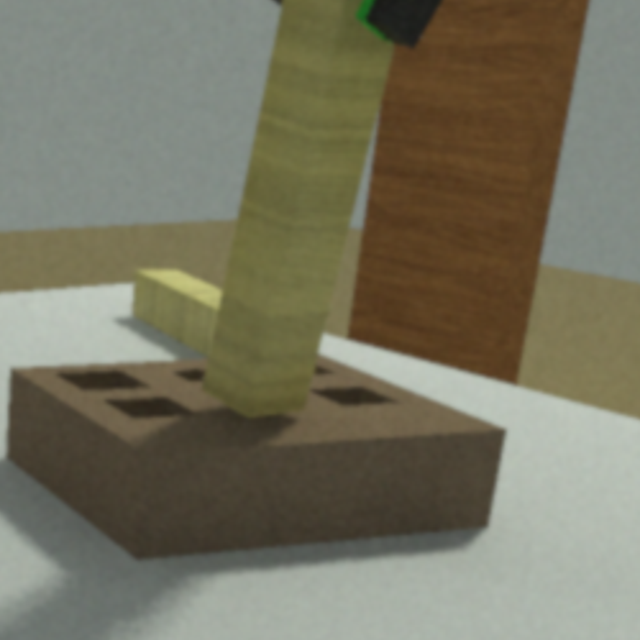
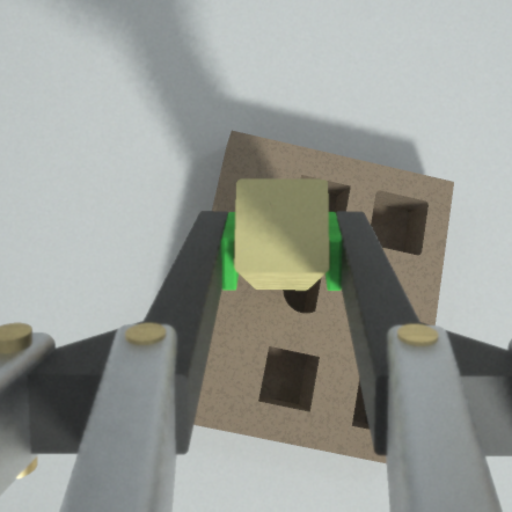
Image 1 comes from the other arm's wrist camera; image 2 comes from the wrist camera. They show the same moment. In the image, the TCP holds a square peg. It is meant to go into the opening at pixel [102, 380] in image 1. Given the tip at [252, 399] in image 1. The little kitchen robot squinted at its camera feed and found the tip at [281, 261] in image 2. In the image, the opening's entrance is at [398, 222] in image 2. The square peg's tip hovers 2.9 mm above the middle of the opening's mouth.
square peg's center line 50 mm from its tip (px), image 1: [310, 147]
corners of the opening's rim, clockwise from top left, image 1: [53, 373], [120, 370], [152, 387], [83, 391]
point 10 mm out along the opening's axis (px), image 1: [106, 334]
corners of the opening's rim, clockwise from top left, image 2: [376, 189], [429, 201], [421, 256], [367, 244]
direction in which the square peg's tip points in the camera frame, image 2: [0.00, 0.27, 0.96]
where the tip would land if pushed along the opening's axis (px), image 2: [280, 262]
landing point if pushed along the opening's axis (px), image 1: [250, 413]

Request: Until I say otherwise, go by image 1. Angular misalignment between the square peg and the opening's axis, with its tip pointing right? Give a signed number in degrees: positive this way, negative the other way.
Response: -5

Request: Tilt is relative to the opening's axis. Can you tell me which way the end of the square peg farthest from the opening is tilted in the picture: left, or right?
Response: Right

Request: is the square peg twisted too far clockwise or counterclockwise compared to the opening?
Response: counterclockwise

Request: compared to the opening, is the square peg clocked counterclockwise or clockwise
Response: counterclockwise

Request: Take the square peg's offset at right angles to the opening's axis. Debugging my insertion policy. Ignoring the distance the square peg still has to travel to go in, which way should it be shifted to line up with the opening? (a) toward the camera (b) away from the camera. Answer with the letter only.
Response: b

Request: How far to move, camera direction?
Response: 19.4 mm away from the camera.

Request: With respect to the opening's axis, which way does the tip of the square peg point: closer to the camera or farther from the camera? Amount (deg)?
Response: farther, 6°

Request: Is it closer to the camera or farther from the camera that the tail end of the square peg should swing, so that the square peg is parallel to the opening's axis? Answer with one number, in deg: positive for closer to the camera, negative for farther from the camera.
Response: -6

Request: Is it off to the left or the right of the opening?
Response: right

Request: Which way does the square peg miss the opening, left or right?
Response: right

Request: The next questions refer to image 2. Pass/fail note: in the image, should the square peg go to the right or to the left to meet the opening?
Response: To the right

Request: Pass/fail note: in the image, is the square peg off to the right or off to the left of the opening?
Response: Off to the left
